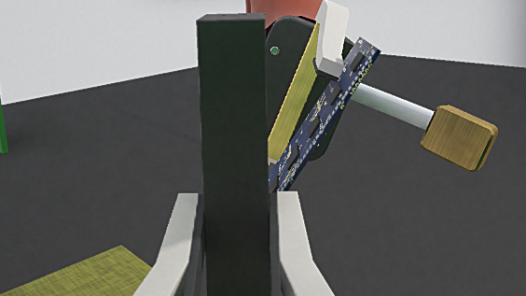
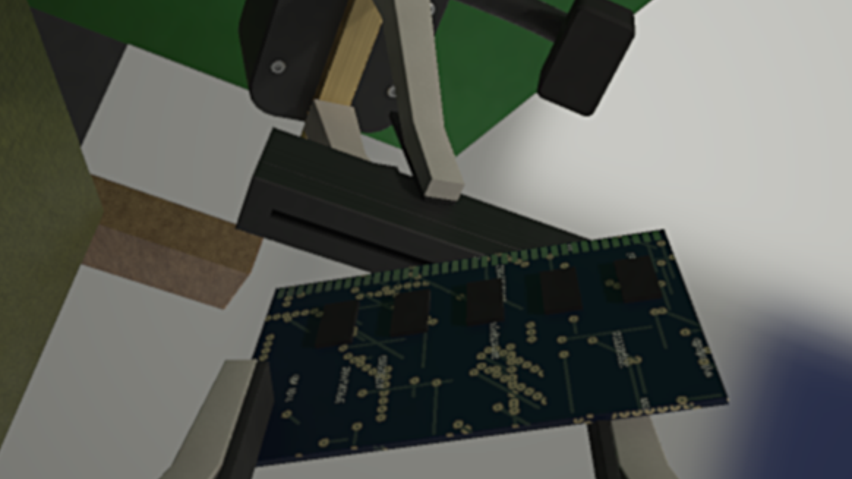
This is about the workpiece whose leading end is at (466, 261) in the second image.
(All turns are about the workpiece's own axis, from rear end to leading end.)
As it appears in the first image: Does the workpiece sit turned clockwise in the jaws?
Yes
